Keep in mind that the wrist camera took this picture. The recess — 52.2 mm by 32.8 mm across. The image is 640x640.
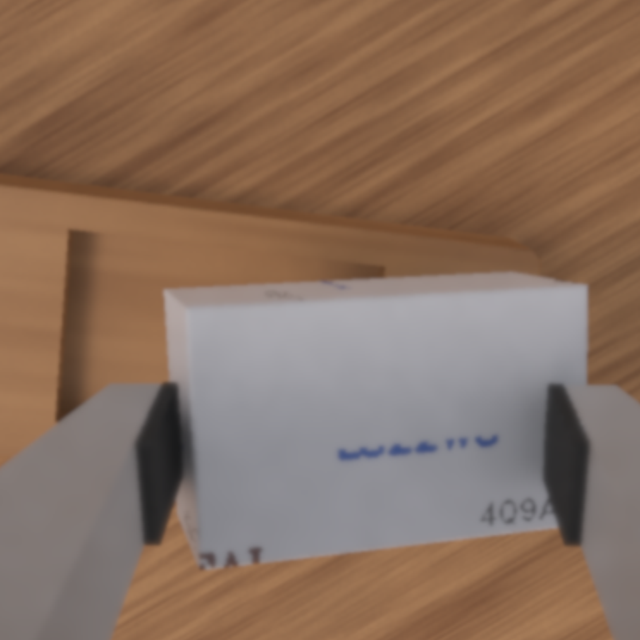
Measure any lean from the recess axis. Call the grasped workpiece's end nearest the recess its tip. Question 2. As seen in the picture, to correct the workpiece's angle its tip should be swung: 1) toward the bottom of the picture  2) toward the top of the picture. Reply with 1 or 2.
2
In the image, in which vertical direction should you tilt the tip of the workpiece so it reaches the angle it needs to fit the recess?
Up
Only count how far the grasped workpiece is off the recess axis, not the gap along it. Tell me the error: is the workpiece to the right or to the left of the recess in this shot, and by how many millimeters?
To the right, 18.2 millimeters
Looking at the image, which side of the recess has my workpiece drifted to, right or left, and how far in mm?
Right, 18.2 mm
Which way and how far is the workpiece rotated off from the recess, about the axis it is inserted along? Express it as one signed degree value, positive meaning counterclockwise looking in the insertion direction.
+8°
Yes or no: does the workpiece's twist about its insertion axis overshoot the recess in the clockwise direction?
No
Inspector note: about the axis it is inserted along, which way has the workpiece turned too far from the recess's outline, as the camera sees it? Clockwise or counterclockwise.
counterclockwise
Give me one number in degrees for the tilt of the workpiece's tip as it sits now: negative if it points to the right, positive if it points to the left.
+8°
